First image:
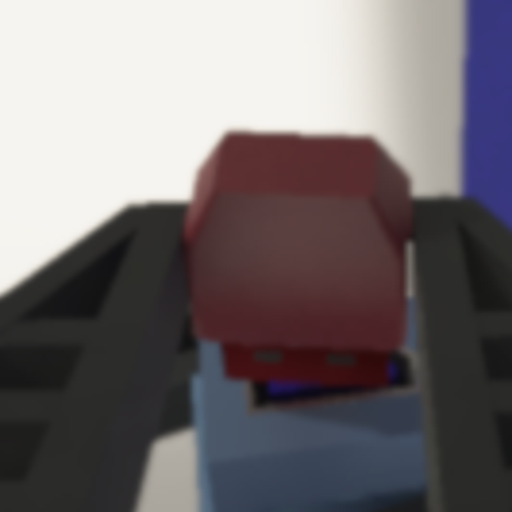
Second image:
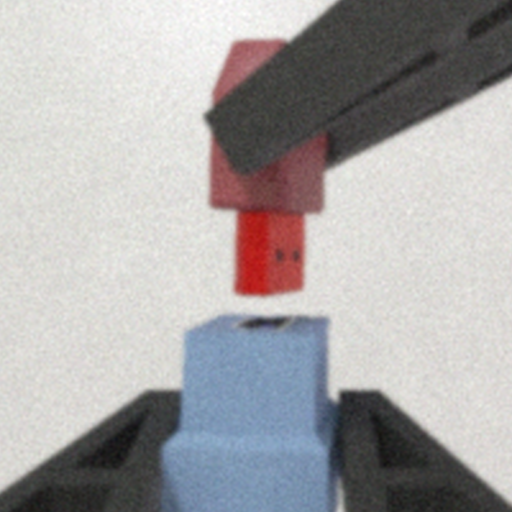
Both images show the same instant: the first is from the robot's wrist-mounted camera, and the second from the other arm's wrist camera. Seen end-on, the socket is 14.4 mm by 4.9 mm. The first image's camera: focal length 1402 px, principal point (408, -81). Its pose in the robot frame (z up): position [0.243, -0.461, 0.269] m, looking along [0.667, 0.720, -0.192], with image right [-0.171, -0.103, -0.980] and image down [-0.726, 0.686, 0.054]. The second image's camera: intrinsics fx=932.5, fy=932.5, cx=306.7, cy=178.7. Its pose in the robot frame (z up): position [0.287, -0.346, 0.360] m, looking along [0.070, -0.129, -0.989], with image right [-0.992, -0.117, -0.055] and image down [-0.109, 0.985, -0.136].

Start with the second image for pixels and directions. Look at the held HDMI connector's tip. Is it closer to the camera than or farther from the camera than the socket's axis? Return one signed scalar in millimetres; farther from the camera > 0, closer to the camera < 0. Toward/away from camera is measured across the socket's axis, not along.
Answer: -2.1
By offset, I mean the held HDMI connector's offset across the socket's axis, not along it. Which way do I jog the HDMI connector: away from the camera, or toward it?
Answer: away
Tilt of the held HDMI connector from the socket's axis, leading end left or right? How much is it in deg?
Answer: 0 degrees
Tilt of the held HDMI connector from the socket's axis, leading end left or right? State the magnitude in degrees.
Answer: 0 degrees
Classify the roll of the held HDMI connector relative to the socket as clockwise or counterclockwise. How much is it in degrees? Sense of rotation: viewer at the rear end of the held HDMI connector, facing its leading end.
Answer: 11 degrees clockwise
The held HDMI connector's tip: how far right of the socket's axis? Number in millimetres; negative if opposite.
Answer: +0.3
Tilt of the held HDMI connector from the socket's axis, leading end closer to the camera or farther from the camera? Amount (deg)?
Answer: 0 degrees
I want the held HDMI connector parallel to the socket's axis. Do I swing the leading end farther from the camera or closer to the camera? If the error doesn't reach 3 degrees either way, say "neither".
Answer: neither
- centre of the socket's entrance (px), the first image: (331, 372)
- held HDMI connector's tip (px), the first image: (308, 361)
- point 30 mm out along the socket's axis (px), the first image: (322, 159)
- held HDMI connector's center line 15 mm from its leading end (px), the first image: (302, 260)
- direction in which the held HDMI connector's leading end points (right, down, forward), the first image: [-0.02, 0.74, 0.67]
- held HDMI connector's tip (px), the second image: (267, 293)
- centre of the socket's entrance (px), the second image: (264, 323)
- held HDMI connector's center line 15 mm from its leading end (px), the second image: (270, 158)
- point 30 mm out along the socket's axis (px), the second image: (269, 59)
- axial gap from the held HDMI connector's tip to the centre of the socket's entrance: 3.4 mm
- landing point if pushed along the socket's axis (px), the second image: (267, 324)
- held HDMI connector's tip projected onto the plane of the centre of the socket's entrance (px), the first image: (309, 382)
